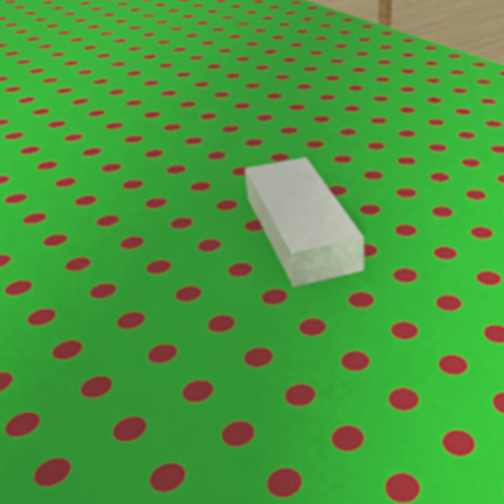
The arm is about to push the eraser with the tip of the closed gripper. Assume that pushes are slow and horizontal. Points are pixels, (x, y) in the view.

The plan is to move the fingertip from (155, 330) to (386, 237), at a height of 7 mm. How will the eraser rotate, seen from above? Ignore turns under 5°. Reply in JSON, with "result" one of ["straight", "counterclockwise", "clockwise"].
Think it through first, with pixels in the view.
In the view, it goes mostly right.
The center of mass is at (300, 216).
The push's line passes below the center of mass.
Pushing right, below the center of mass, turns it counterclockwise.
Answer: {"result": "counterclockwise"}
